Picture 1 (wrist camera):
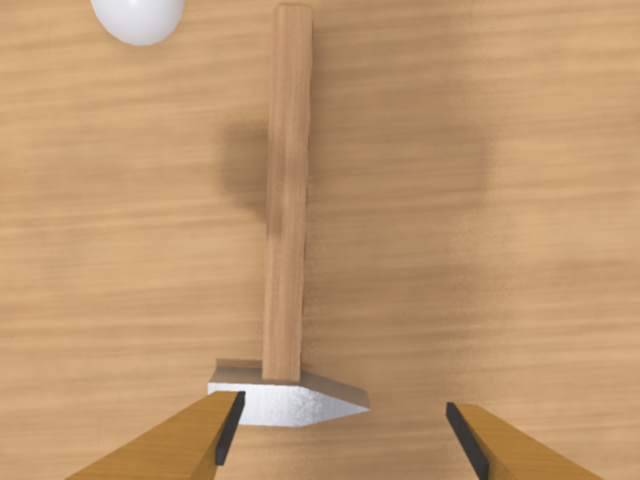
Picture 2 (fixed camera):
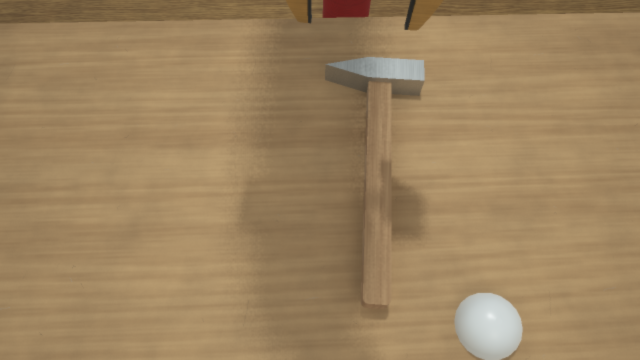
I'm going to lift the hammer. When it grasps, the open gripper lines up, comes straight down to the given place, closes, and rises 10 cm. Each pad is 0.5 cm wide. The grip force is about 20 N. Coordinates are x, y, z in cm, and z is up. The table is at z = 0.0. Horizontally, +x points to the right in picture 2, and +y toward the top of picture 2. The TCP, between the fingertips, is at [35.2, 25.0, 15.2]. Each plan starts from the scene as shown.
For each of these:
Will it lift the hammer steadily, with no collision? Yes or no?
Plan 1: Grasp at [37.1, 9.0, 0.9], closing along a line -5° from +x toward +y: No
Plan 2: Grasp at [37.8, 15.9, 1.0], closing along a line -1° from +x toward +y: No
